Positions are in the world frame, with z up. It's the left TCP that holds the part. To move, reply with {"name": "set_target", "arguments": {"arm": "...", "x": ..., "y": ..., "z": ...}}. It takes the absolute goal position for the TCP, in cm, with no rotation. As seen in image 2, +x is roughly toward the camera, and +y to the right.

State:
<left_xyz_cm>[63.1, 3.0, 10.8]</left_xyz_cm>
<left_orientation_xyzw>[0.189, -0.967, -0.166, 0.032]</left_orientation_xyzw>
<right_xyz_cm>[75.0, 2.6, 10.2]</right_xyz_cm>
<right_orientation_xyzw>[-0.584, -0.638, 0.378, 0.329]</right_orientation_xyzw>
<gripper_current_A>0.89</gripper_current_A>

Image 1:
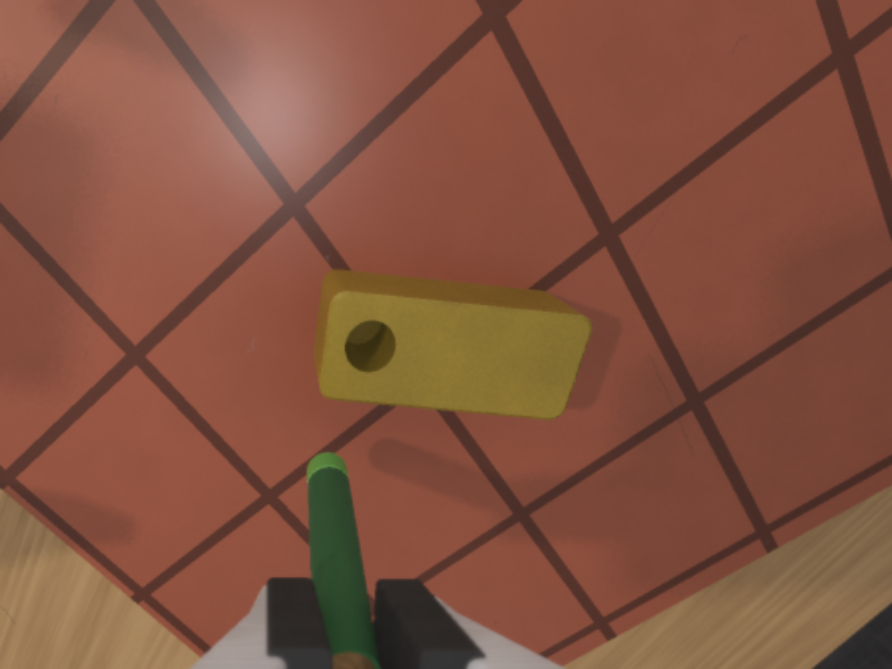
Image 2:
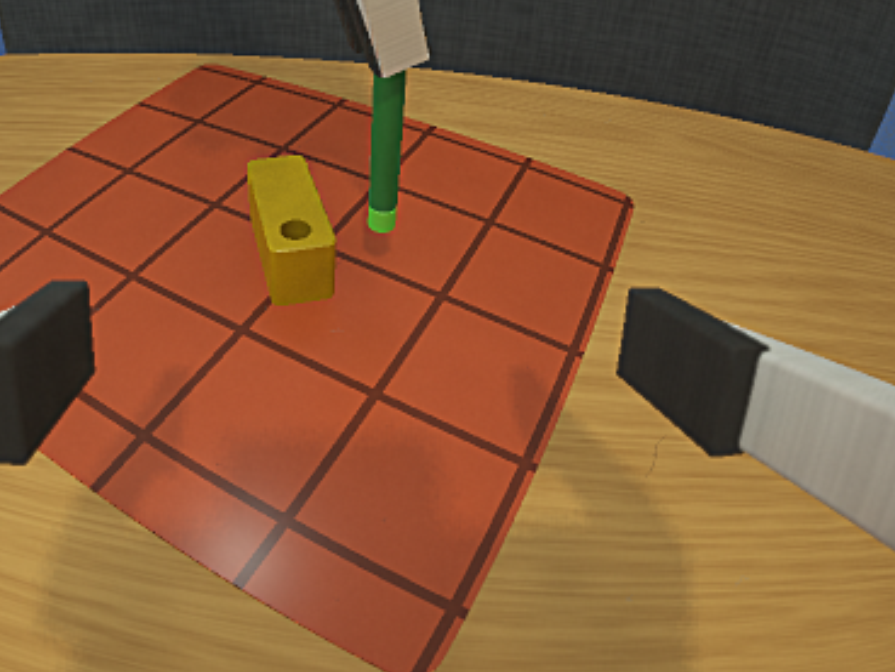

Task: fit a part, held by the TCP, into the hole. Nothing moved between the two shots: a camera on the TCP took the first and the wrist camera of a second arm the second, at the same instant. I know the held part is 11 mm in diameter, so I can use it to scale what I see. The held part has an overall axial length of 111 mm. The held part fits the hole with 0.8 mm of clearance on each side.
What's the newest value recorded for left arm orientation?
[0.189, -0.967, -0.166, 0.032]
